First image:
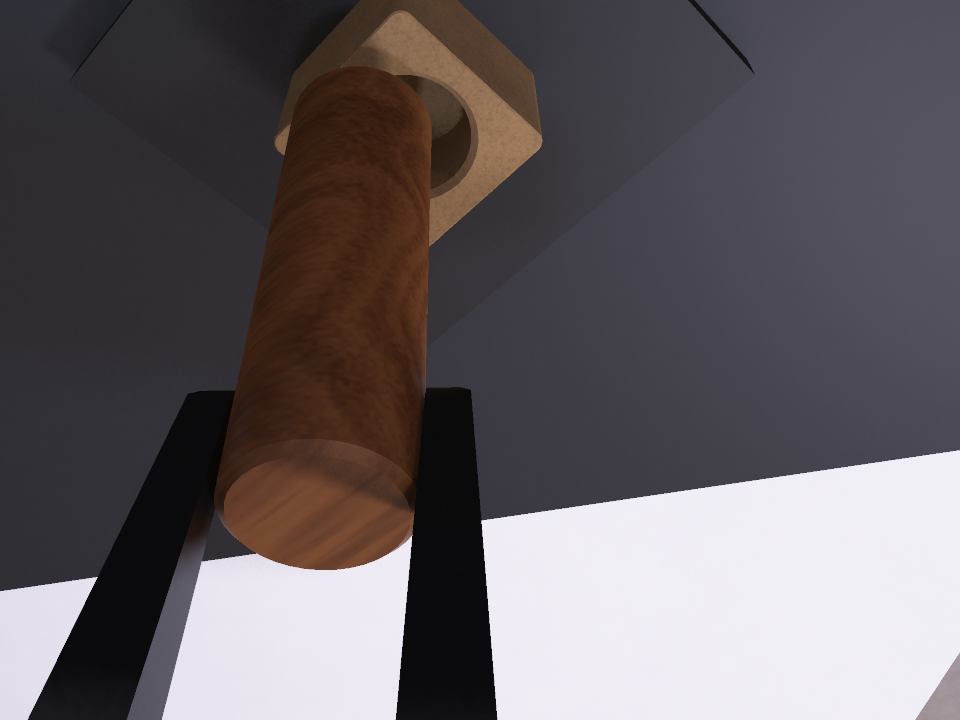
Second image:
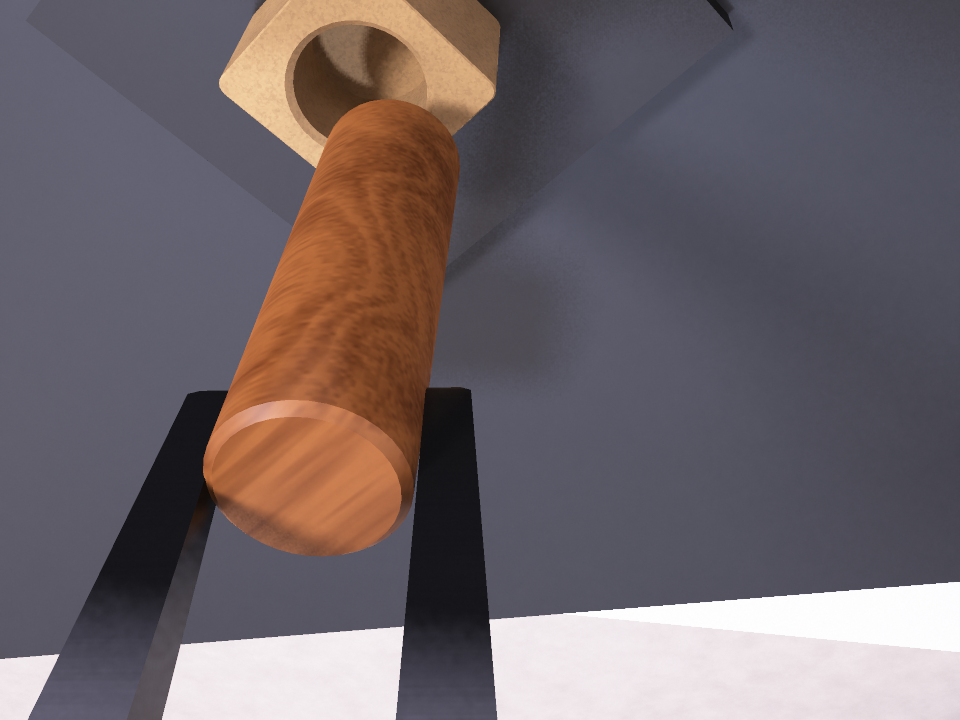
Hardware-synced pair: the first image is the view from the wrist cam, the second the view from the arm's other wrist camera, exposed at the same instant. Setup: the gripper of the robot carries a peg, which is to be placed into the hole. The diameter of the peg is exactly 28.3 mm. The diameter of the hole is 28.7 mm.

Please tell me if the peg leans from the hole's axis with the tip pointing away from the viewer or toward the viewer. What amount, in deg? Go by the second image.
away, 4.2°
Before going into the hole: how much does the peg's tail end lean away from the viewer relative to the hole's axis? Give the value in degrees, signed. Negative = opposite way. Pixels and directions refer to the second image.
-4.2
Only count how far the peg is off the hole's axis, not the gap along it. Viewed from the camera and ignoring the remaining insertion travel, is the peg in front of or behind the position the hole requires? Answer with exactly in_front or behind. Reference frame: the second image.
behind
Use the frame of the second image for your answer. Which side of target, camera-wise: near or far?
Far.
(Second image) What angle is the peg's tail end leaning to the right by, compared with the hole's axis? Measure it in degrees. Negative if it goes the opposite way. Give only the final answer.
-1.4
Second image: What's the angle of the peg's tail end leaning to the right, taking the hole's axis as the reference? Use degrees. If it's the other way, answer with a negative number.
-1.4
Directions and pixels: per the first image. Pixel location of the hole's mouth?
[406, 139]
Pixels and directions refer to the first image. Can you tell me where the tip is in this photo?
[362, 125]
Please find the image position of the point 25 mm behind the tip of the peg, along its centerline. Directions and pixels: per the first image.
[354, 196]
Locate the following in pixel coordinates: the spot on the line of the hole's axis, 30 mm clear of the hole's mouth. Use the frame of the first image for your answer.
[400, 211]
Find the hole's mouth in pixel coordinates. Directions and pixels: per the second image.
[359, 92]
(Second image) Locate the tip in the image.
[393, 160]
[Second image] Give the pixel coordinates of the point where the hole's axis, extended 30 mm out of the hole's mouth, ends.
[338, 164]
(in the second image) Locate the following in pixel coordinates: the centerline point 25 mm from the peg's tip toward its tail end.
[378, 218]
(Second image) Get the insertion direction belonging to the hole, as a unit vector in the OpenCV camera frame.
[0.04, -0.65, 0.76]
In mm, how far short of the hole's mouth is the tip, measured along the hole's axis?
12 mm
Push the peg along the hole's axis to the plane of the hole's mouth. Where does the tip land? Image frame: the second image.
[399, 133]
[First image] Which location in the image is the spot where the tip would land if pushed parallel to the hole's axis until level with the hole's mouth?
[366, 100]
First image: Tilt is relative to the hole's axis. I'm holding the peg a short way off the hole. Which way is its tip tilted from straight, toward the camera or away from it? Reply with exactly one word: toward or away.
toward
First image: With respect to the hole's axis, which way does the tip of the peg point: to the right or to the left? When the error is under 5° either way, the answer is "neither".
neither
